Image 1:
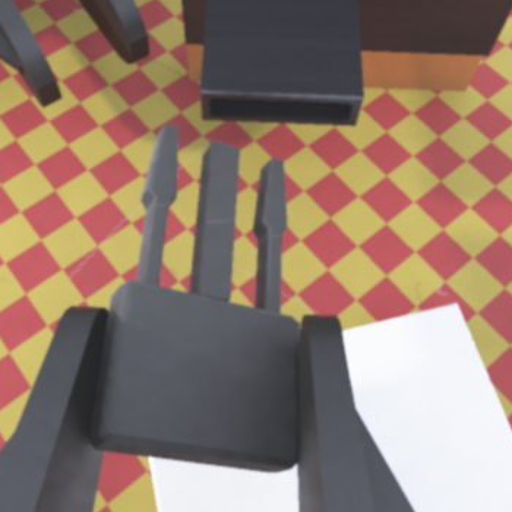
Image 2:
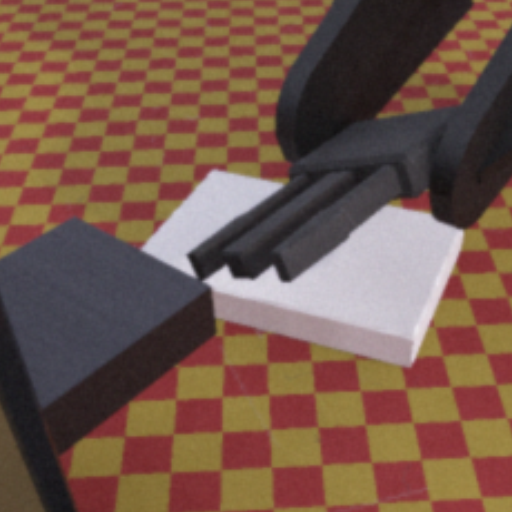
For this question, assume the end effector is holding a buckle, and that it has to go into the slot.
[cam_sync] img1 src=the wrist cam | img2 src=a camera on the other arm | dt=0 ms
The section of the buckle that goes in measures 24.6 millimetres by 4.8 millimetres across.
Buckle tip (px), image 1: (221,149)
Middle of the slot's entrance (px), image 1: (280,110)
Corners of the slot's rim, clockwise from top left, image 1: (208,97), (354,103), (349,122), (209,117)
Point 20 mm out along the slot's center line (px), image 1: (278,209)
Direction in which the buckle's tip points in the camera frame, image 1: [0.05, -0.85, 0.52]
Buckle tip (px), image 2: (235,267)
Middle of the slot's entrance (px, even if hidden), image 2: (145,272)
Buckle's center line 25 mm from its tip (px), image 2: (334,193)
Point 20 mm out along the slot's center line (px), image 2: (234,213)
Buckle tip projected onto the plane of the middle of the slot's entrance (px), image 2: (194,297)
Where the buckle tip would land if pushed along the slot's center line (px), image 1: (224,107)
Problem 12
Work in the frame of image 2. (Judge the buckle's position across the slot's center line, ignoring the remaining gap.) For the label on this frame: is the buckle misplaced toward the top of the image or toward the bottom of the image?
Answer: Bottom
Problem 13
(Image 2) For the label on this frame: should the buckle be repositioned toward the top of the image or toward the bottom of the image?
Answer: Top
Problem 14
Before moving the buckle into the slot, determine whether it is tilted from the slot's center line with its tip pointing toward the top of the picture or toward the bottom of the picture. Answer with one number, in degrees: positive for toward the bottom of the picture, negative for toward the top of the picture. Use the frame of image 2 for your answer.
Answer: 1
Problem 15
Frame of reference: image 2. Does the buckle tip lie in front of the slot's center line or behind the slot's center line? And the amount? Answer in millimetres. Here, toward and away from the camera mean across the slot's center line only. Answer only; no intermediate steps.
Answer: 7.2 mm in front
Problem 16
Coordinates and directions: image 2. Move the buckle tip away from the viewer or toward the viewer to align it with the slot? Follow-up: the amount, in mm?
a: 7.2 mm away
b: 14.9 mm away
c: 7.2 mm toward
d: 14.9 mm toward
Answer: a
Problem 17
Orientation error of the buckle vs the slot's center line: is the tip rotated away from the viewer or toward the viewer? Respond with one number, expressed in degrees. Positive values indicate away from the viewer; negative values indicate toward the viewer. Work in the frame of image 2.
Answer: 2
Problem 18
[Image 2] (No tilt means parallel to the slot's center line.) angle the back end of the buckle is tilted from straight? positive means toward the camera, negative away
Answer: +2°
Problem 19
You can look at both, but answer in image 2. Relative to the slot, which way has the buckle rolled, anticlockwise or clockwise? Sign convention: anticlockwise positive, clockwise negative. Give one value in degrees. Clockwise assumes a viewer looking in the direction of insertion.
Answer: -25
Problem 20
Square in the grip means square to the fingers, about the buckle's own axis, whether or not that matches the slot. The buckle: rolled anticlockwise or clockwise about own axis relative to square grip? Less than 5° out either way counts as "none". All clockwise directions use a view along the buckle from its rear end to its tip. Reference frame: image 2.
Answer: Clockwise
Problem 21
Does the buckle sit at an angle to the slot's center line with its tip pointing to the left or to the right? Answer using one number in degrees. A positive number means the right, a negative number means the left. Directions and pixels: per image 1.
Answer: 1
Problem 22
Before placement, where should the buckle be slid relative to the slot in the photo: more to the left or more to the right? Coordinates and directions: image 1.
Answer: It should be slid more to the right.
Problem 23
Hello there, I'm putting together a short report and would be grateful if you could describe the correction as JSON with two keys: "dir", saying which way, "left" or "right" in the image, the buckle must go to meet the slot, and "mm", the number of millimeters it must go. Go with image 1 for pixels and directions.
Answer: {"dir": "right", "mm": 10.0}
